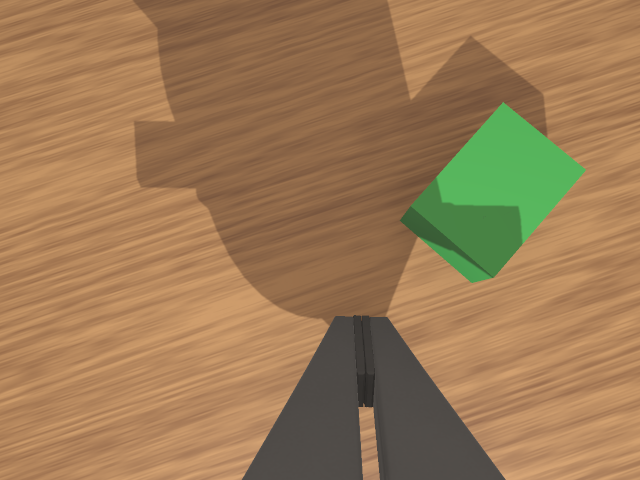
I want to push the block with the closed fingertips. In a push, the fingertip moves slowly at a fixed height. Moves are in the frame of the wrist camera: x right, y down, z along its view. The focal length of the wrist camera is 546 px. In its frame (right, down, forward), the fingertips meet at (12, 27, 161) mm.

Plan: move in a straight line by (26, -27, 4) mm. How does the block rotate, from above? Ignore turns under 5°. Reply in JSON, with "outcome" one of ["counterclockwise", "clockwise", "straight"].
{"outcome": "straight"}
